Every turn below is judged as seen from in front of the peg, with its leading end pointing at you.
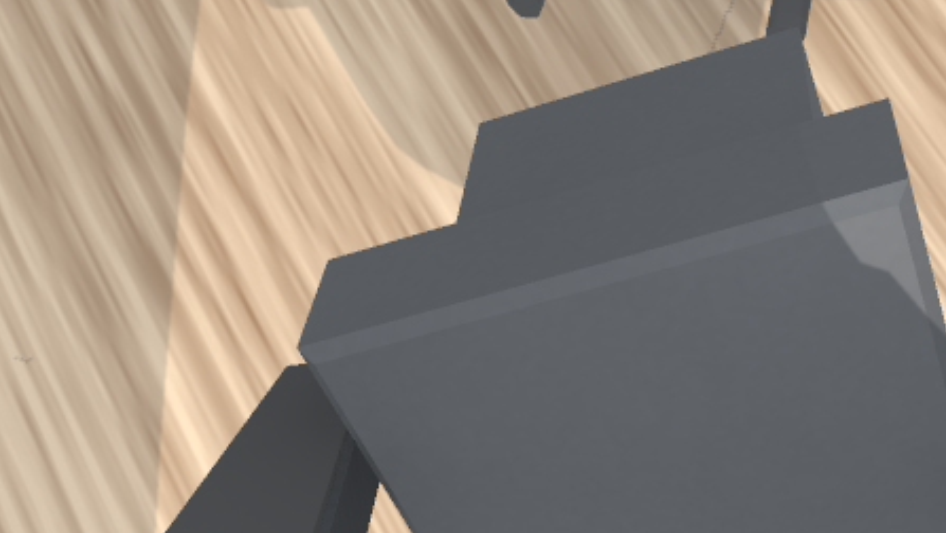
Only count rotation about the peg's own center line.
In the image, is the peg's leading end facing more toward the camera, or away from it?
Away
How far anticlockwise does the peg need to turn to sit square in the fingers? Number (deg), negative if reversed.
18.0
